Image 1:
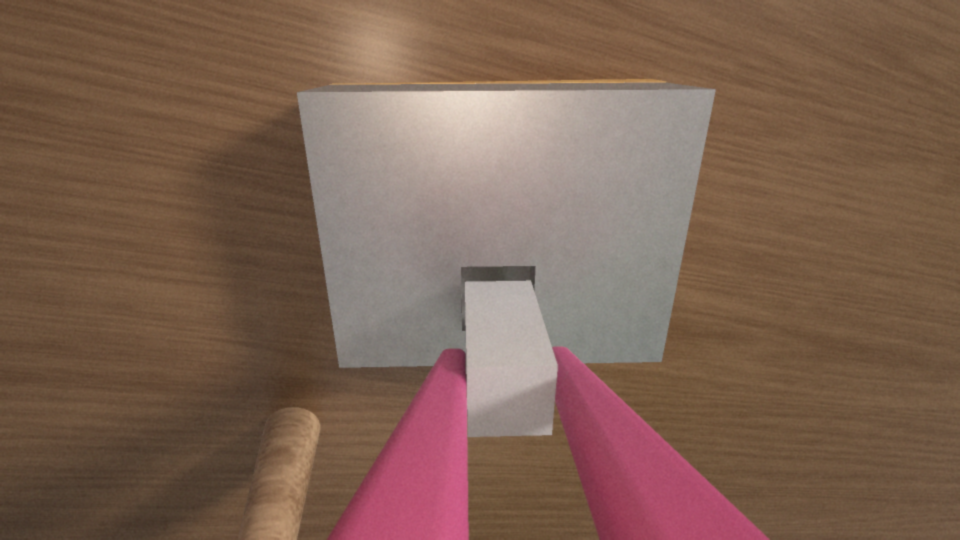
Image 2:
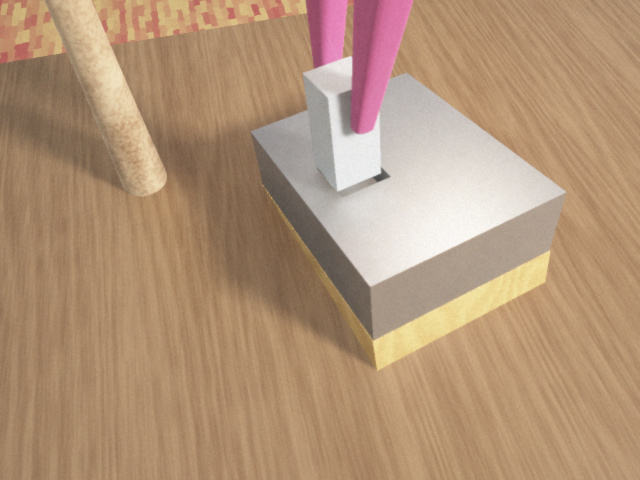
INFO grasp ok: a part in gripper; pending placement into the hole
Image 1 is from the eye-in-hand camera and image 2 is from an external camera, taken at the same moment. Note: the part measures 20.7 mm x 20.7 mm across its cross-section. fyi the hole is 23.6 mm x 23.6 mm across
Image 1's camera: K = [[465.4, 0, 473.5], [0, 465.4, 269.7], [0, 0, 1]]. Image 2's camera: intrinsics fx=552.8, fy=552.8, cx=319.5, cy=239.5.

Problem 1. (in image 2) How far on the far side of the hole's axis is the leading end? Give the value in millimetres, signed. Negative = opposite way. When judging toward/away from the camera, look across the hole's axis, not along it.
-0.8
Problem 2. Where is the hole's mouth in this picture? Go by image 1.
(497,299)
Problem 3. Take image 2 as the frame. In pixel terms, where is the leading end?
(347,168)
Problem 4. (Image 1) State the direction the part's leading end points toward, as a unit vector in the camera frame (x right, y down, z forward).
[-0.03, -0.42, 0.91]
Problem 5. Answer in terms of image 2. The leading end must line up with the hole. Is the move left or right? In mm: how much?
Right, 2.3 mm
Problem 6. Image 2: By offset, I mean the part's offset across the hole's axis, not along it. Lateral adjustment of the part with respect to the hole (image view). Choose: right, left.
Right
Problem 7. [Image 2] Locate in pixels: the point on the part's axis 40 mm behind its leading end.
(340,85)
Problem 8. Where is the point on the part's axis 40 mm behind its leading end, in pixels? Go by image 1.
(509,391)
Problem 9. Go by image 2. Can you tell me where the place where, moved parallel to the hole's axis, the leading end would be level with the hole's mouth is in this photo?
(347,173)
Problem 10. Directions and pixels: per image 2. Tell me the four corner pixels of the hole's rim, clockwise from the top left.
(316,167), (362,148), (390,176), (342,197)
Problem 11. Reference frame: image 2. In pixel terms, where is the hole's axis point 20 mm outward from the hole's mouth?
(350,133)
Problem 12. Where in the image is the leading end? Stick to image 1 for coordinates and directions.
(497,310)
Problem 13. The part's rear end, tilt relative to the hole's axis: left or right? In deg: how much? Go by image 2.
0 degrees
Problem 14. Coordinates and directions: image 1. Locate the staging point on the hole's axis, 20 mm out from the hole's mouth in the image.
(502,332)
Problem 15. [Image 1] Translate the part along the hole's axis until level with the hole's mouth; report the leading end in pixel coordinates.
(496,305)
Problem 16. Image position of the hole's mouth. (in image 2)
(352,172)
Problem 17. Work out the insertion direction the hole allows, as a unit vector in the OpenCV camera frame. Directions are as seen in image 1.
[-0.02, -0.42, 0.91]
